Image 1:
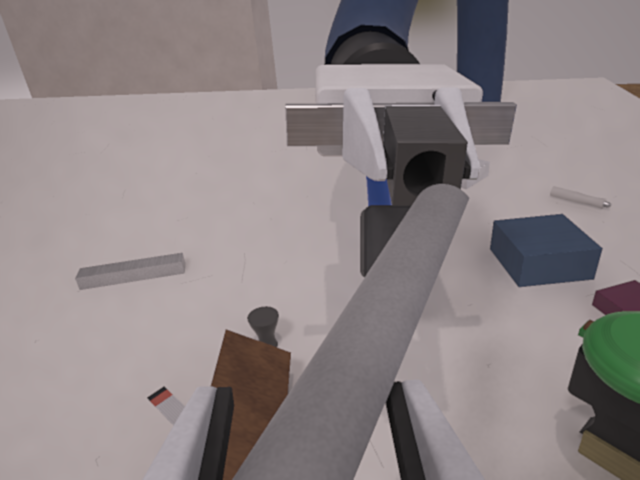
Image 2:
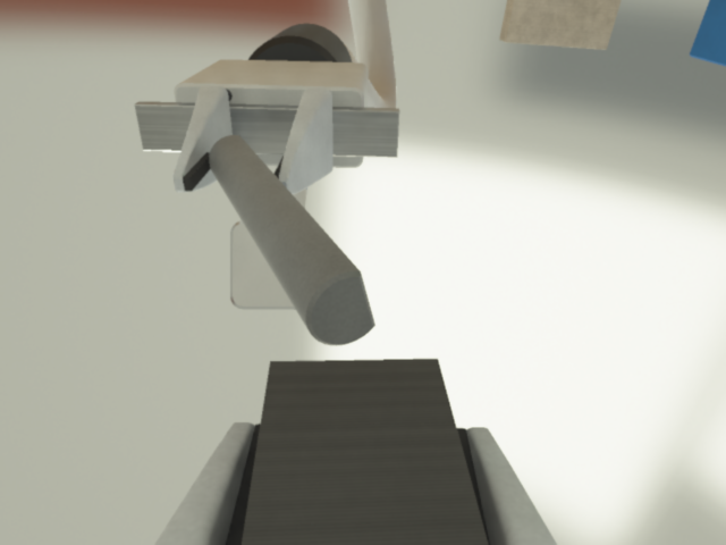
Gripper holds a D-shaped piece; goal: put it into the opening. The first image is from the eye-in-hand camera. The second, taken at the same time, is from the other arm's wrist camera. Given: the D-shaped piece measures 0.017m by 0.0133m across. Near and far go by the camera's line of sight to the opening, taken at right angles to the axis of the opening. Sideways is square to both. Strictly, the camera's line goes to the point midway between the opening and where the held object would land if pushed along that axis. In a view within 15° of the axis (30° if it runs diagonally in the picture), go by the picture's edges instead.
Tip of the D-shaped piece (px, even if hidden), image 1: (444, 211)
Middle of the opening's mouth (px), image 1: (428, 175)
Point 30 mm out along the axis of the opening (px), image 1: (445, 213)
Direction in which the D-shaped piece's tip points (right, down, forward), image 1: [0.40, -0.44, 0.80]
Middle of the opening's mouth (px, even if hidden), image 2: (354, 419)
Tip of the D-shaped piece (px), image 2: (348, 311)
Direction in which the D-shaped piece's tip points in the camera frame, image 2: [0.41, 0.46, -0.78]
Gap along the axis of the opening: 28.4 mm
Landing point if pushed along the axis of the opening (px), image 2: (353, 419)
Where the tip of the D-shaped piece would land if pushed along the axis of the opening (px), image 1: (428, 175)
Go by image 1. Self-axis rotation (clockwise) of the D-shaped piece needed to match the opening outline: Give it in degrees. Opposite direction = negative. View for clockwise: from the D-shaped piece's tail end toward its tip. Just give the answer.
-15
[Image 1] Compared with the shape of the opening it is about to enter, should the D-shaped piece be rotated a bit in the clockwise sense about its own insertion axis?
No
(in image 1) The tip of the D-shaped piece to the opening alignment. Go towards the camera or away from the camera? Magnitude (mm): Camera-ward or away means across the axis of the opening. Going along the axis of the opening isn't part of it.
0.0 mm
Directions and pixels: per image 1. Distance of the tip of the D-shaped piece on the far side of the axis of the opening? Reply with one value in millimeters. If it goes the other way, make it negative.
0.0
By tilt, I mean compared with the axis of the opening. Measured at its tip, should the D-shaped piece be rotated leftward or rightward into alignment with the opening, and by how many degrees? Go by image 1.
Leftward, 19°
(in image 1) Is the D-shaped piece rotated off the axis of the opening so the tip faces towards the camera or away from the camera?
Away
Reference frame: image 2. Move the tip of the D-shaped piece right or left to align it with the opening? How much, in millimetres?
0.1 mm right
